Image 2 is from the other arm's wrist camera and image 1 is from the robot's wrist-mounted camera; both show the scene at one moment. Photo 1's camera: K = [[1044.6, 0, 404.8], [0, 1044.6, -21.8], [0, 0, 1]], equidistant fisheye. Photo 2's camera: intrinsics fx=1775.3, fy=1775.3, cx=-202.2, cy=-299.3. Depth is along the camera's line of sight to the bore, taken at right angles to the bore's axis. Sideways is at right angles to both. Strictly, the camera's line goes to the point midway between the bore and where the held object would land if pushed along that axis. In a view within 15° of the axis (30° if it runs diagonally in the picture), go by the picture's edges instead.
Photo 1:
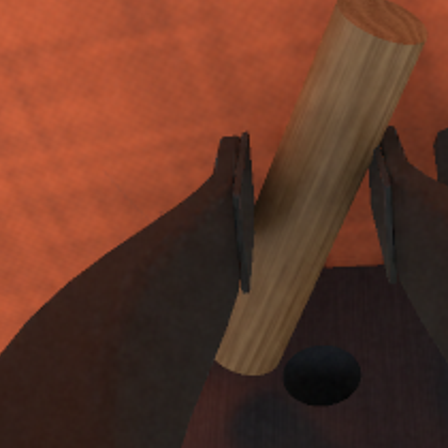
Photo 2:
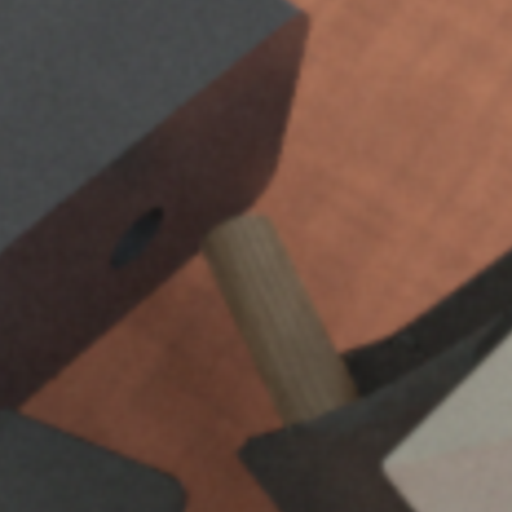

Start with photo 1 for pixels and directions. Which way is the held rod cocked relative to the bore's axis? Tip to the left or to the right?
left
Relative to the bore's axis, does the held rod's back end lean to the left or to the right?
right
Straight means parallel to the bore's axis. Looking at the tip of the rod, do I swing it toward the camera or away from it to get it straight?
Away
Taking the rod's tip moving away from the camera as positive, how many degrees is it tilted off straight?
-4°
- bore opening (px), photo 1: [321, 375]
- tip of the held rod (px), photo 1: [242, 345]
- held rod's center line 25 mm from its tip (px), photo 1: [295, 222]
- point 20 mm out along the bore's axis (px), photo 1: [312, 291]
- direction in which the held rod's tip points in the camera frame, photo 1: [-0.37, 0.86, 0.35]
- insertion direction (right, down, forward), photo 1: [0.01, 0.86, 0.51]
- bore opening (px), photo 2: [137, 237]
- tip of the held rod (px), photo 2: [235, 233]
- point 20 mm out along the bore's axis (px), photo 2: [236, 327]
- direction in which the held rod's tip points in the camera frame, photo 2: [-0.28, -0.70, 0.66]
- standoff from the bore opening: 10.0 mm
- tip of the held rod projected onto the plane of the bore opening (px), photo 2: [186, 191]
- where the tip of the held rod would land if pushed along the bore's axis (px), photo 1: [250, 385]
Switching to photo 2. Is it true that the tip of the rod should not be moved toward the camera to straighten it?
No
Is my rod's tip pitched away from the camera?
Yes.
